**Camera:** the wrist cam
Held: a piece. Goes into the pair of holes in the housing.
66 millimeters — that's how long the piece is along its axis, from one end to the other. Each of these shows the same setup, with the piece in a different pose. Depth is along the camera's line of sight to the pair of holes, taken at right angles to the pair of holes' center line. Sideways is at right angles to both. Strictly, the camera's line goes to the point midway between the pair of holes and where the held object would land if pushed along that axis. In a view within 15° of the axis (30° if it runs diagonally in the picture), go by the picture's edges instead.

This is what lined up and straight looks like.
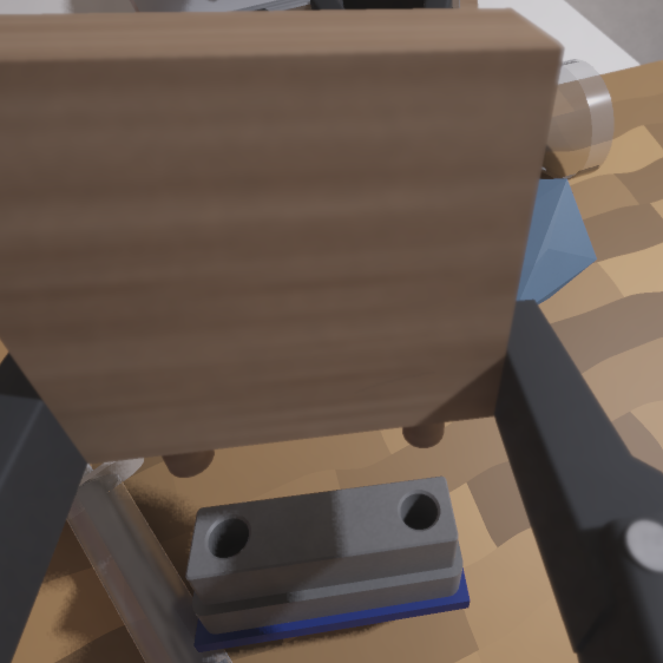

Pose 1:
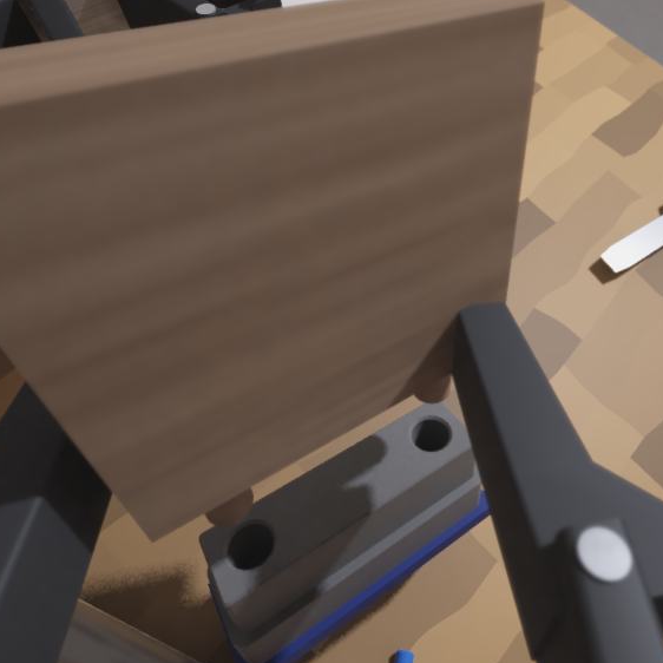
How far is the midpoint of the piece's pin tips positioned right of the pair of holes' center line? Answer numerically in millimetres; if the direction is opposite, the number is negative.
0.1
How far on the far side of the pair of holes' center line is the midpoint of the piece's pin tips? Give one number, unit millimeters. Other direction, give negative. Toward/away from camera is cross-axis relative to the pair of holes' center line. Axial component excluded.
-0.2
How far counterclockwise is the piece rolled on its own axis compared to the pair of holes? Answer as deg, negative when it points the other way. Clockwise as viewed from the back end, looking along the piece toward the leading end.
0
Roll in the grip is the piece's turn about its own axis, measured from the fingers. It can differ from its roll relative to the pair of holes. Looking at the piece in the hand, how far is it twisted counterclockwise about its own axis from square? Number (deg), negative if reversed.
26
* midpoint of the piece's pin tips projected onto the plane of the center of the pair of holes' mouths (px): [348, 485]
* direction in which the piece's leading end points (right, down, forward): [0.02, 0.77, 0.64]
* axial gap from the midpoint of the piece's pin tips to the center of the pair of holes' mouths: 14.3 mm

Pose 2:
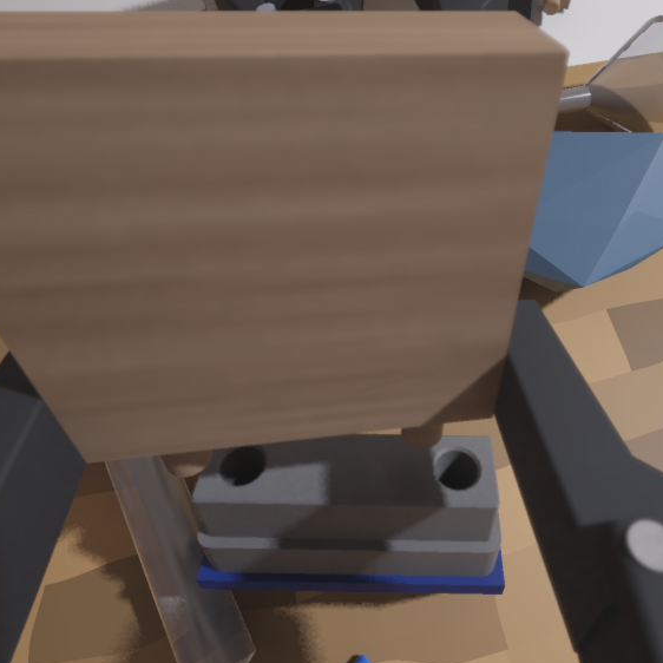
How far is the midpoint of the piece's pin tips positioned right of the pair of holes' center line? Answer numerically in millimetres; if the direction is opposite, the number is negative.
-6.4
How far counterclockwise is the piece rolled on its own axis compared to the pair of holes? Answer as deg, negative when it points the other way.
9
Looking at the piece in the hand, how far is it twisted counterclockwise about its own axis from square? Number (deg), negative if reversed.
0
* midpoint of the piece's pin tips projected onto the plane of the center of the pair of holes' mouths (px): [313, 468]
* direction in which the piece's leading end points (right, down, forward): [-0.03, 0.77, 0.64]
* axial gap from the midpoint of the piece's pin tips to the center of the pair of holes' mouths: 7.3 mm

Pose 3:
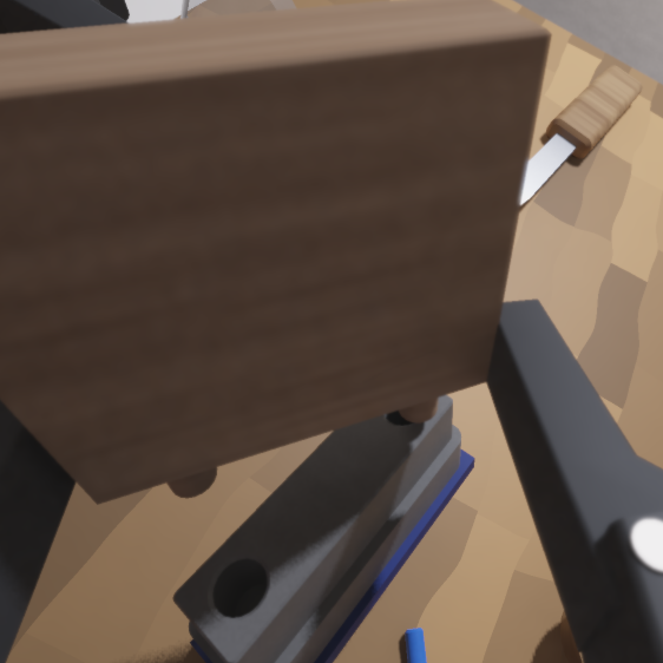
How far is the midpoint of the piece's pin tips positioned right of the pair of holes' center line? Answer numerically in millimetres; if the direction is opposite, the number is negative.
-0.7
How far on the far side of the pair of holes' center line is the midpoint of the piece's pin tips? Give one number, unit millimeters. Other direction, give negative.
7.1
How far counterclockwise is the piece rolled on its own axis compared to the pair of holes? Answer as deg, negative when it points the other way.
-31
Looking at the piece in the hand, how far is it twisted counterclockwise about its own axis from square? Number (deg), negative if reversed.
12
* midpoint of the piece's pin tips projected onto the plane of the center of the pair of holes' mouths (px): [316, 451]
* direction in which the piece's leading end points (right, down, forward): [-0.01, 0.73, 0.68]
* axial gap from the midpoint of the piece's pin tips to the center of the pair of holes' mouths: 4.0 mm

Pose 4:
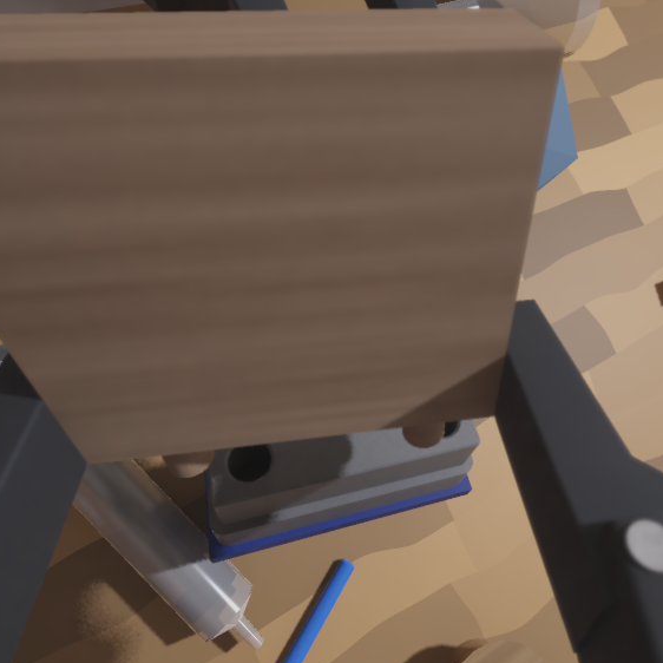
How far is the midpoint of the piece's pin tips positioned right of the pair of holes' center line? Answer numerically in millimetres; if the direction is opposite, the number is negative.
-7.1
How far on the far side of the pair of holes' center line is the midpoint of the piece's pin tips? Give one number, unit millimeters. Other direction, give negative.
-7.2
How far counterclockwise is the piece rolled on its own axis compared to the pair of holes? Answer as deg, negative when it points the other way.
-9
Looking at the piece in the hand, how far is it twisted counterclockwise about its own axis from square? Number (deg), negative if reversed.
0
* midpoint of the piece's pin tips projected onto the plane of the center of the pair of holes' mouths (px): [309, 469]
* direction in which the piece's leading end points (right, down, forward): [-0.02, 0.77, 0.64]
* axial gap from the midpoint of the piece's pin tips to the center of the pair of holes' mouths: 12.9 mm

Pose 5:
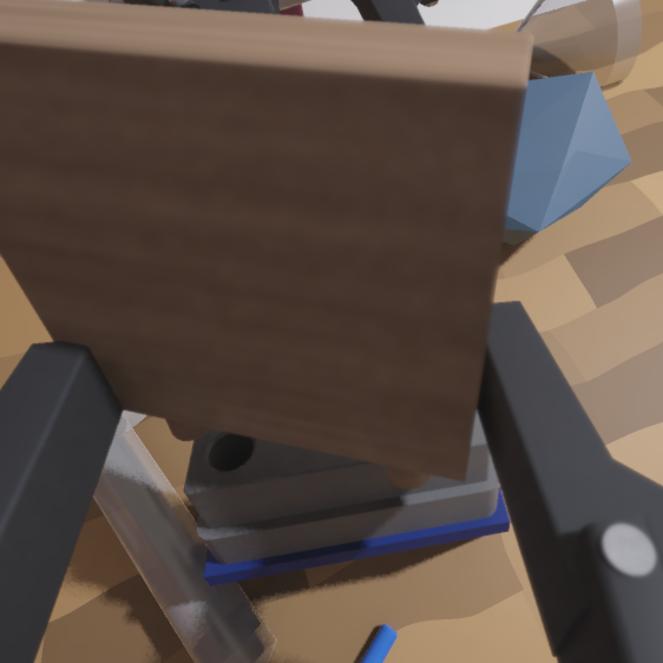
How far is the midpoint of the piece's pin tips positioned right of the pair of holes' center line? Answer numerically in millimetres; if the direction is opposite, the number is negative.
-7.6
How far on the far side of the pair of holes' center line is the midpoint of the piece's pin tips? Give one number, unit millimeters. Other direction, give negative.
-2.2
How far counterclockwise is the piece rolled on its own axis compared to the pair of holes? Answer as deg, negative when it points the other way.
-21
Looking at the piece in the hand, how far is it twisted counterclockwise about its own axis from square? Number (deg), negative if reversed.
-21
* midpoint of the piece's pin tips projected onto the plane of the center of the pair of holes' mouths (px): [301, 456]
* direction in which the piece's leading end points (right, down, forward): [-0.02, 0.77, 0.64]
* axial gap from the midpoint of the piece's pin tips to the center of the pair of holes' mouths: 3.0 mm
